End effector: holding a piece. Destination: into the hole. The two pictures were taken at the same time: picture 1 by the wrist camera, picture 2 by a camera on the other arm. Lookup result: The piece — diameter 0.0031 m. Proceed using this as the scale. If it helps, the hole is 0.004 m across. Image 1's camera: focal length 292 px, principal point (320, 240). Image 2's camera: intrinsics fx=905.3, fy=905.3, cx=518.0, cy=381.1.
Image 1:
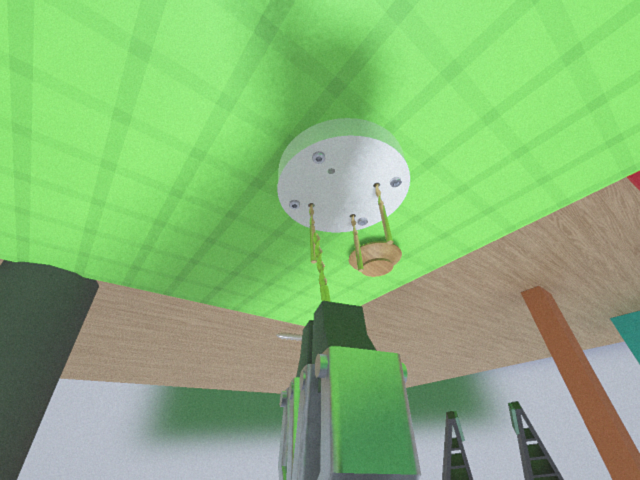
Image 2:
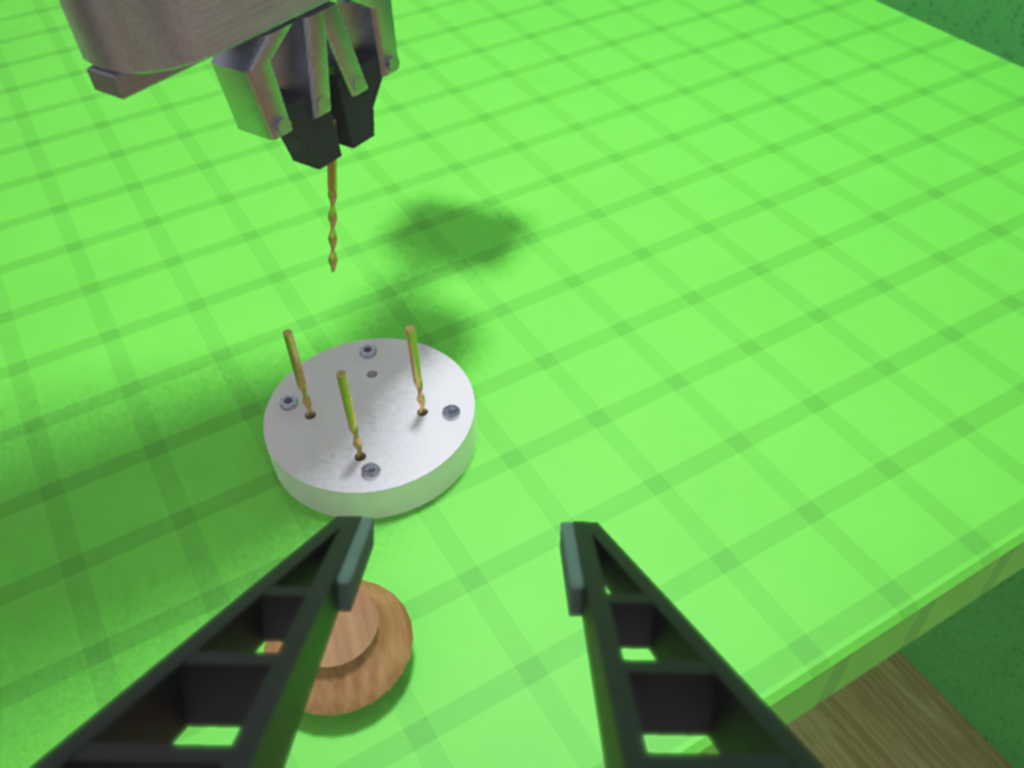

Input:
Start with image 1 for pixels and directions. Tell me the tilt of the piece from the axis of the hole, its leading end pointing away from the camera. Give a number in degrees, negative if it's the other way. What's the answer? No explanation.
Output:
12.7
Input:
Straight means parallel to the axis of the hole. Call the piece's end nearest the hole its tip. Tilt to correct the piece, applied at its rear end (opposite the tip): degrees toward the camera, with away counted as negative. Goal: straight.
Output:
-12.7°
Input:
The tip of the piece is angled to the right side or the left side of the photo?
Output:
It is angled to the left side.
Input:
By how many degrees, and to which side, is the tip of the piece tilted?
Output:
4.2° to the left
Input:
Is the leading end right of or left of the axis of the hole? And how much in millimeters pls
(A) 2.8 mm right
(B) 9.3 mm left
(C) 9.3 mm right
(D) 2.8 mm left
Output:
B
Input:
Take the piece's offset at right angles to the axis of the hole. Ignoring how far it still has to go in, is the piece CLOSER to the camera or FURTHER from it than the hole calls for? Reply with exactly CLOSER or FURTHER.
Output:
CLOSER
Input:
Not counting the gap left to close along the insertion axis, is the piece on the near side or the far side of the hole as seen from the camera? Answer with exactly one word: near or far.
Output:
near
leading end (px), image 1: (316, 234)
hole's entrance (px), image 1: (331, 171)
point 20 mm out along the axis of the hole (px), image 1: (334, 199)
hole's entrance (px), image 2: (372, 374)
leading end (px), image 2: (332, 270)
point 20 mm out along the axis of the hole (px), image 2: (363, 332)
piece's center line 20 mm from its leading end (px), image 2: (332, 214)
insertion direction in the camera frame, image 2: [0.03, 0.71, 0.71]
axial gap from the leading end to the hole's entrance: 42.7 mm
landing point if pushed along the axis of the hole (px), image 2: (352, 362)
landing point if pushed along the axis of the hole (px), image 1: (312, 167)
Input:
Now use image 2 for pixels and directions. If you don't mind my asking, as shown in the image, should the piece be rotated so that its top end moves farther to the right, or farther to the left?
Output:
Its top end should move 10.3° farther to the left.
